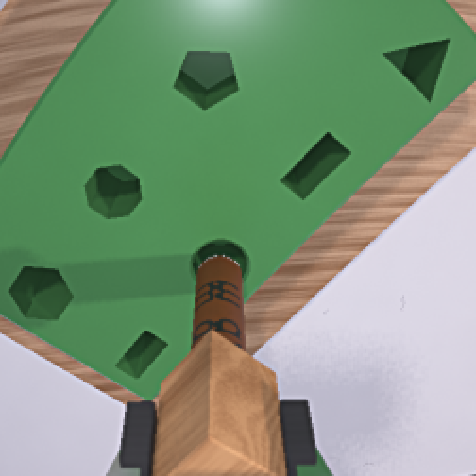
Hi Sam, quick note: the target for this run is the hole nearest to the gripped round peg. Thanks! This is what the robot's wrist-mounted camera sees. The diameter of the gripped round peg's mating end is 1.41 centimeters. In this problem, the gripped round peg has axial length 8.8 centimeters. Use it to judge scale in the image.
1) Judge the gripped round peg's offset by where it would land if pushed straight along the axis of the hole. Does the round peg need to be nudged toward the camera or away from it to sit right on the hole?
Toward it

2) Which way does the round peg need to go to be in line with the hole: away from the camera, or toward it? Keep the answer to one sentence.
It needs to go toward the camera.

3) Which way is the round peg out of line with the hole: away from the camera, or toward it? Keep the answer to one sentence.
It is out of line away from the camera.
